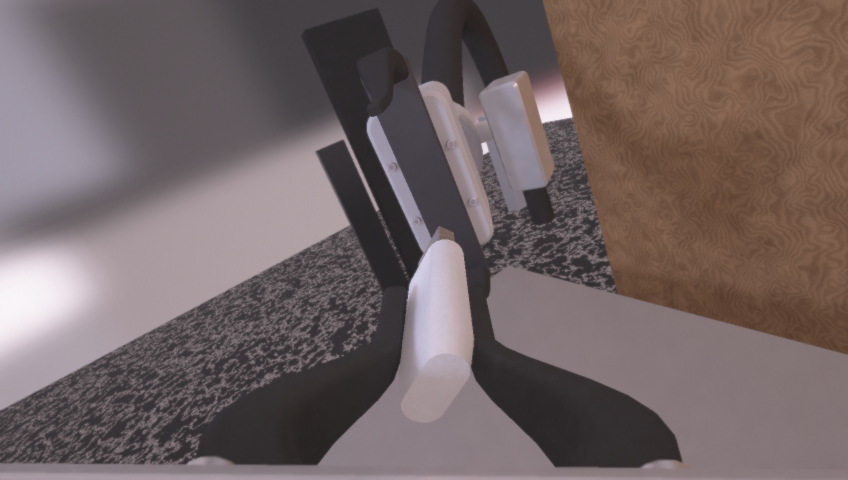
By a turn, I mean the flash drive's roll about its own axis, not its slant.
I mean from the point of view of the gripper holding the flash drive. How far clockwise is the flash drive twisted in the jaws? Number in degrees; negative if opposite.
+26.7
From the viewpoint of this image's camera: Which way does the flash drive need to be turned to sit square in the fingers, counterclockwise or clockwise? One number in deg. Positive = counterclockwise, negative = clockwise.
+26.7
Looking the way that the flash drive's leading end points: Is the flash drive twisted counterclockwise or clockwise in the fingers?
clockwise
